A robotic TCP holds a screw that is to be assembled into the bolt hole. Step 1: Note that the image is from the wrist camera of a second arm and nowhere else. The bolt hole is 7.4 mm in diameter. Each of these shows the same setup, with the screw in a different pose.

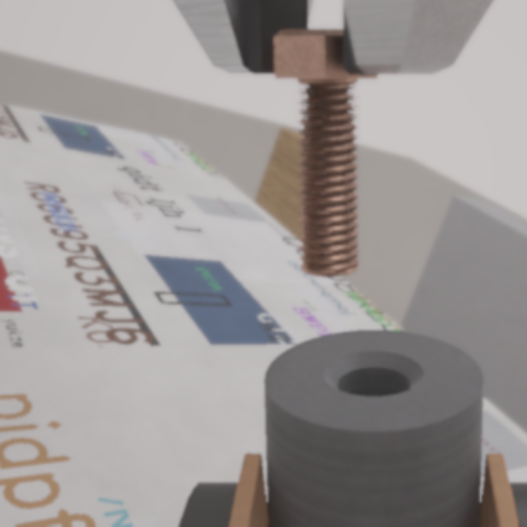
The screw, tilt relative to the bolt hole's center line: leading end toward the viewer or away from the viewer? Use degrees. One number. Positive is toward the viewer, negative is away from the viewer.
0

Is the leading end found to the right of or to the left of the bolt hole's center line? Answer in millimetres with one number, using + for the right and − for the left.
-4.4
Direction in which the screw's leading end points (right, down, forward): [0.00, 0.99, 0.16]
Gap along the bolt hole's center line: 10.3 mm

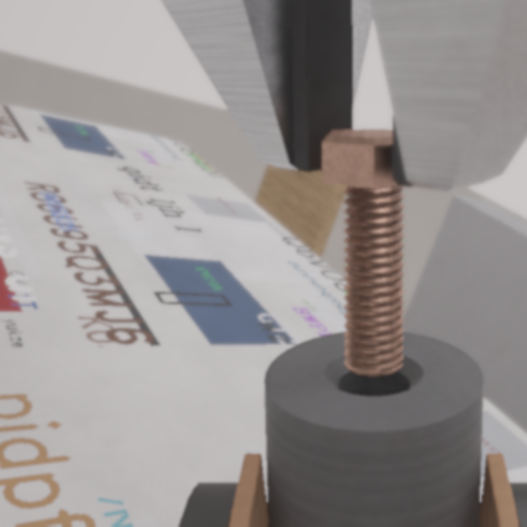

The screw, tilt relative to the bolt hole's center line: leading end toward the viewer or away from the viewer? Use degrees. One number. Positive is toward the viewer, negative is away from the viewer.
0

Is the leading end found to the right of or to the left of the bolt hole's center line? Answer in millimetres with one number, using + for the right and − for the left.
0.0
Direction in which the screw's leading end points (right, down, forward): [0.00, 0.99, 0.16]
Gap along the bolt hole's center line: 0.8 mm

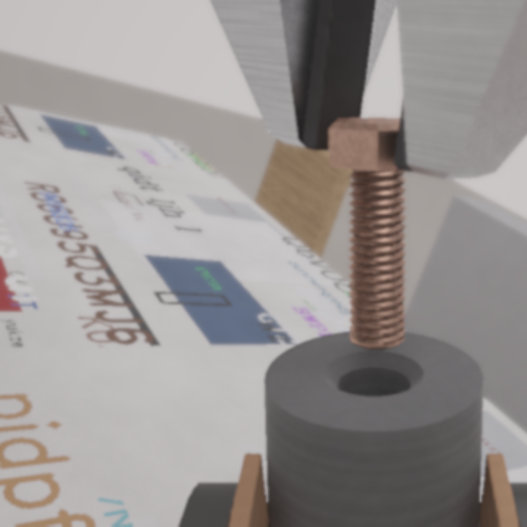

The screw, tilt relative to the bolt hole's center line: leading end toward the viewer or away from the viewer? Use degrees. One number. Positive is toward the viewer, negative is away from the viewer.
0

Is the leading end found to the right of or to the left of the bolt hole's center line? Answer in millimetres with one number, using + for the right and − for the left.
0.3
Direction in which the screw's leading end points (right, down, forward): [0.00, 0.99, 0.16]
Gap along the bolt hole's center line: 1.7 mm

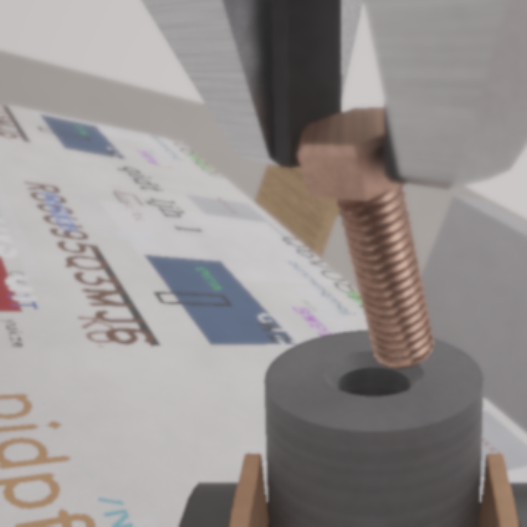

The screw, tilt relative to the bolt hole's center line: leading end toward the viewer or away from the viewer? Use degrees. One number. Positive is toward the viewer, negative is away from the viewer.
-15

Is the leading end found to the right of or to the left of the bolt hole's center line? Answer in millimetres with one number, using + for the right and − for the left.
3.0
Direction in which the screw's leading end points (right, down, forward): [0.19, 0.90, 0.40]
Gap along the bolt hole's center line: 3.4 mm

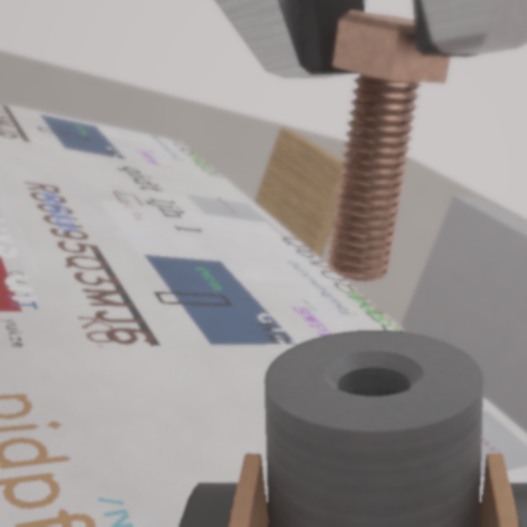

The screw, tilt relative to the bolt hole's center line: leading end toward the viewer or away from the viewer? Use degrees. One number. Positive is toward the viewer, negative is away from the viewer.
-8

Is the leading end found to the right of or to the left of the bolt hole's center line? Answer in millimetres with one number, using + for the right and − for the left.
-1.6
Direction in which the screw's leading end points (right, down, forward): [-0.15, 0.94, 0.29]
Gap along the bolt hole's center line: 11.4 mm

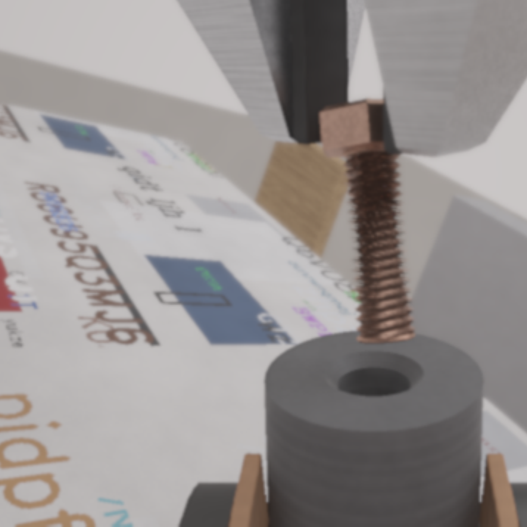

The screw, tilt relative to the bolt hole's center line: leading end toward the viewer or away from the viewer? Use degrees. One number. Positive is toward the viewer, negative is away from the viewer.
15

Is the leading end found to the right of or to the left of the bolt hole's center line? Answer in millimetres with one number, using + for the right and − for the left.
1.2
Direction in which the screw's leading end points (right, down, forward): [0.08, 0.99, -0.11]
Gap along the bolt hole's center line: 3.7 mm
